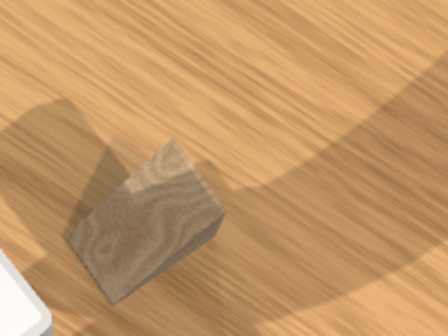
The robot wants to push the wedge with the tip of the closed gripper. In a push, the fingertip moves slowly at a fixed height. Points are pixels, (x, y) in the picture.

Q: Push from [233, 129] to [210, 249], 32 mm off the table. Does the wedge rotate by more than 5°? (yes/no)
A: yes
